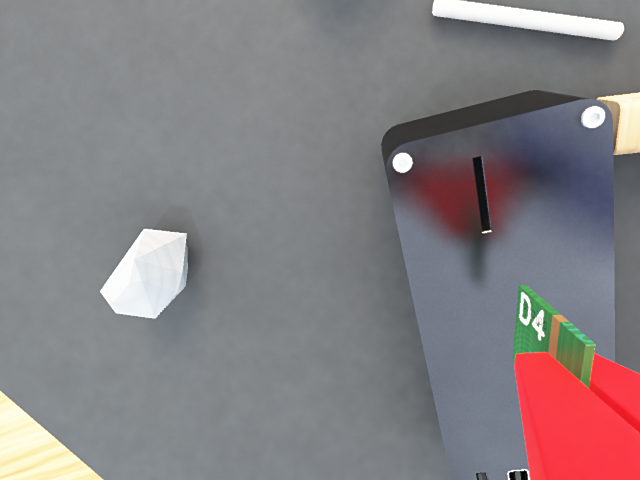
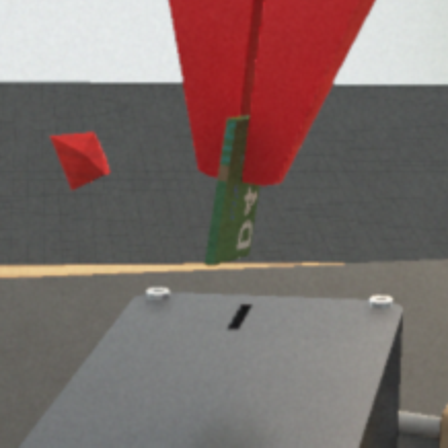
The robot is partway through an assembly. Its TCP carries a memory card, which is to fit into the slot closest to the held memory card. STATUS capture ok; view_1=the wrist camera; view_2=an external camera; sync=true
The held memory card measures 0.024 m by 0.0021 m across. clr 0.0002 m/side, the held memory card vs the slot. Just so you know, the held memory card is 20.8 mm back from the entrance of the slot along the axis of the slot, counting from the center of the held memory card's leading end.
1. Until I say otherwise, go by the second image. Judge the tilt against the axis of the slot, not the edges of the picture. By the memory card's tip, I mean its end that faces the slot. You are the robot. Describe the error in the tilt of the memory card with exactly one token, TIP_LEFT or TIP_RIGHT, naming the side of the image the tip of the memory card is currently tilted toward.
TIP_LEFT
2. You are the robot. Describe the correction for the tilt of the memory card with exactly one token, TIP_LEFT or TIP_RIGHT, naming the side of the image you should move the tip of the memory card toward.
TIP_RIGHT
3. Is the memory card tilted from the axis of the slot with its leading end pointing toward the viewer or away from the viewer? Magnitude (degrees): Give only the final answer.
Toward, 4°
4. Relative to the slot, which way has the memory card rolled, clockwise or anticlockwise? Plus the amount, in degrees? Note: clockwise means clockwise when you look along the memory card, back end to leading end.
Clockwise, 11°
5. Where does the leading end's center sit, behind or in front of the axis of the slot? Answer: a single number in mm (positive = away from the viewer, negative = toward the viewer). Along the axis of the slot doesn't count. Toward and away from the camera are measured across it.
-33
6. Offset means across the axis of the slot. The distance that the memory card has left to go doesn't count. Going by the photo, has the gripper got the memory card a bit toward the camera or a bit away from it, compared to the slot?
A bit toward the camera, 33 mm.
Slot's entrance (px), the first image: (482, 195)
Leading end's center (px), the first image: (518, 322)
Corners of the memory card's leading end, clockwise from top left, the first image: (518, 284), (525, 284), (519, 358), (512, 359)
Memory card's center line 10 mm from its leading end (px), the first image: (535, 340)
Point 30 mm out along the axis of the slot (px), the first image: (514, 232)
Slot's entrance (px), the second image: (239, 317)
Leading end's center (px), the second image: (227, 260)
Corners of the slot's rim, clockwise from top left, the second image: (241, 304), (251, 304), (237, 330), (226, 329)
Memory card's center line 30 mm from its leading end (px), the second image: (248, 125)
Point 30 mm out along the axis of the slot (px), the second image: (243, 189)
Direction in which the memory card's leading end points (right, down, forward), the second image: [-0.15, 0.99, -0.02]
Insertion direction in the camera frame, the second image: [-0.05, 1.00, 0.08]
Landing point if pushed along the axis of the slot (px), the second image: (223, 353)
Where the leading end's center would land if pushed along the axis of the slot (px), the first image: (497, 287)
